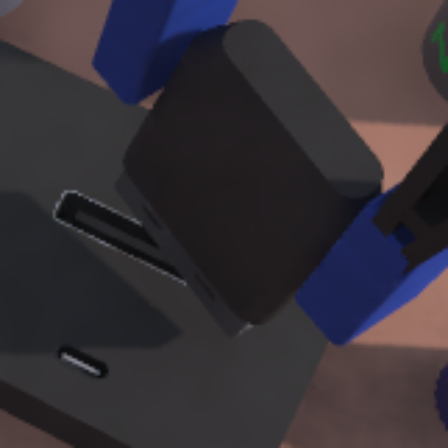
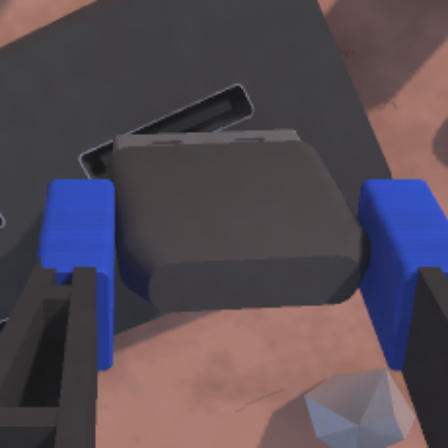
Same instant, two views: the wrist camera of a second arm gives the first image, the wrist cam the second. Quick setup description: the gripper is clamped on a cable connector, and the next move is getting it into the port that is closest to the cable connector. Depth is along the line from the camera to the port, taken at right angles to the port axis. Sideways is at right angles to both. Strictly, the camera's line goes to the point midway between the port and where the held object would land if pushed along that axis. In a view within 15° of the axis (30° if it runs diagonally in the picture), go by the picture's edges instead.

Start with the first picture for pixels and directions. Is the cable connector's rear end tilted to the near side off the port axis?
yes

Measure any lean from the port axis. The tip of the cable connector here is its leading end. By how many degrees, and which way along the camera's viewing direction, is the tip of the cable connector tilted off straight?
3.3° away from the camera

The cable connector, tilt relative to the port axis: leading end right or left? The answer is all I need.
left

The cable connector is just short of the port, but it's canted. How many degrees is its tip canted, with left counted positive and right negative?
+5.0°

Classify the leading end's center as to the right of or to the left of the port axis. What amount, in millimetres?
right, 6 mm

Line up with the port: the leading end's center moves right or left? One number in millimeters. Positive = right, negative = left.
-6

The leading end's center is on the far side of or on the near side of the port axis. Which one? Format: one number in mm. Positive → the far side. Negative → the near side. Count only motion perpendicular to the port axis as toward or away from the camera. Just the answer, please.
-3

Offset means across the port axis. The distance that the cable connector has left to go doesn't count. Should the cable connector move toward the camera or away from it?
away

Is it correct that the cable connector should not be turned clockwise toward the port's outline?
Yes
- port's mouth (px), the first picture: (145, 244)
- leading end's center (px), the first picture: (184, 253)
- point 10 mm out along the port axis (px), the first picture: (162, 212)
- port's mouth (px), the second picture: (165, 135)
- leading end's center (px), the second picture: (204, 147)
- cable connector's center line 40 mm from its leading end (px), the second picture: (249, 269)
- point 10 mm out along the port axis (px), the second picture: (166, 158)
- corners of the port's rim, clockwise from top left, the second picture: (78, 156), (240, 83), (254, 113), (94, 184)
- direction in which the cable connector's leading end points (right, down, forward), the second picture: [-0.08, -0.43, 0.90]
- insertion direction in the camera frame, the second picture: [0.02, -0.42, 0.91]
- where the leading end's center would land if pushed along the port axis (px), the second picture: (202, 133)
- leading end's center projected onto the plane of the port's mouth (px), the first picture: (172, 272)

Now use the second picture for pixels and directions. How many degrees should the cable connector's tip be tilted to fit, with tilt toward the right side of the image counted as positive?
5.8°

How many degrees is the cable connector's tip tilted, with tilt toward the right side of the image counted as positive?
-5.8°
